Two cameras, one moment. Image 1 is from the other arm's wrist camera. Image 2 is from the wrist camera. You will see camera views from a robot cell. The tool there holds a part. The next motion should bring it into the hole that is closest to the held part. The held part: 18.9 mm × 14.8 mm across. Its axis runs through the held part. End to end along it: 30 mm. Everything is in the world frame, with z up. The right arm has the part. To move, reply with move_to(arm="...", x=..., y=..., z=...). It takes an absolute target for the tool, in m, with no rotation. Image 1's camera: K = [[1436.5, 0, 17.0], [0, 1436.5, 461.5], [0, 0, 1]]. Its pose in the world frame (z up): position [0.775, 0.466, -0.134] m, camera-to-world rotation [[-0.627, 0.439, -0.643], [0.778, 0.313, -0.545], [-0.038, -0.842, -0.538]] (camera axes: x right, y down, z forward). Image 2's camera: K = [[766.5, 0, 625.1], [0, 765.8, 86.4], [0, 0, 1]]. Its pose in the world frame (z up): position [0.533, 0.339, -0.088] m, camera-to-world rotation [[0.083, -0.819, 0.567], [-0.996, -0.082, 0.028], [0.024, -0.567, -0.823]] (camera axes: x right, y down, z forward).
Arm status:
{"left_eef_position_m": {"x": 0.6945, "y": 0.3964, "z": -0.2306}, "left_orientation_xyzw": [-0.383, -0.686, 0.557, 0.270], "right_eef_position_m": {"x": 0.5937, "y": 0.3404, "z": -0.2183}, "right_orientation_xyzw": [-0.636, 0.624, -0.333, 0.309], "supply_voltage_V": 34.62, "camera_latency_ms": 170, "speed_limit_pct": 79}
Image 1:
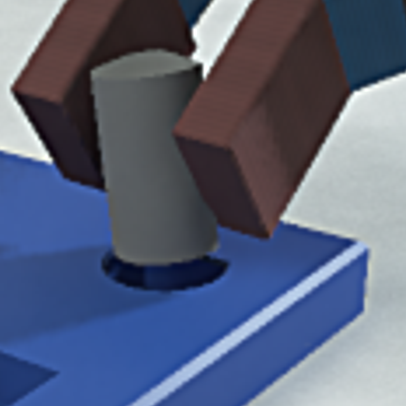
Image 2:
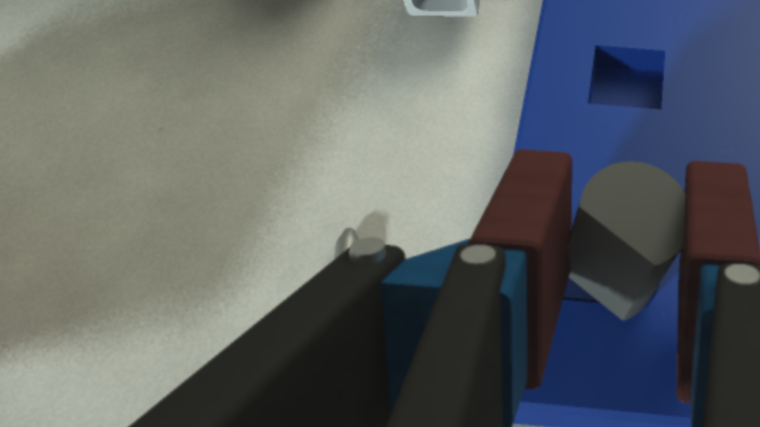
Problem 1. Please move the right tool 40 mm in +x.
move_to(arm="right", x=0.6337, y=0.3404, z=-0.2183)
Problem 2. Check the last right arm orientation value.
[-0.636, 0.624, -0.333, 0.309]
